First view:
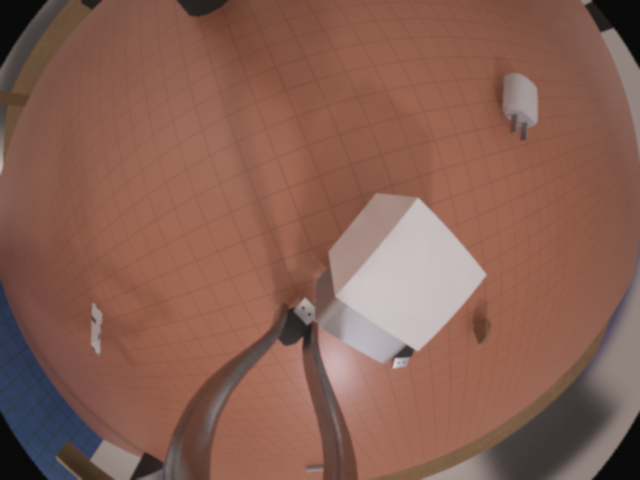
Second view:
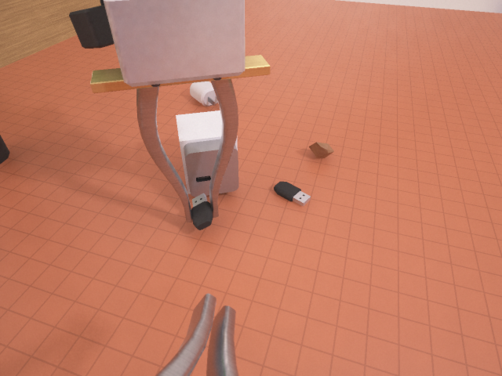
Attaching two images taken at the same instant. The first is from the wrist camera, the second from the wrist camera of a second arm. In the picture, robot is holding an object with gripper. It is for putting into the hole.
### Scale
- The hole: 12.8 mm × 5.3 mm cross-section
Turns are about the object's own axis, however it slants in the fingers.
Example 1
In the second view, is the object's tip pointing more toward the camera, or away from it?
away

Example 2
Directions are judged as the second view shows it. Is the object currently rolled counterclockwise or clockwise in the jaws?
counterclockwise

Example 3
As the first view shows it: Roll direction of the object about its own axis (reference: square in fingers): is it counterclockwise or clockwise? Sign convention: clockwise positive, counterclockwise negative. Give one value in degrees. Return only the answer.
26.4

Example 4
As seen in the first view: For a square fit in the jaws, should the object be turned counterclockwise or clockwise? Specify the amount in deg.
counterclockwise, 26.4 deg

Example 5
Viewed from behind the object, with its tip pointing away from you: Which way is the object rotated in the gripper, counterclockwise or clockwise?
counterclockwise
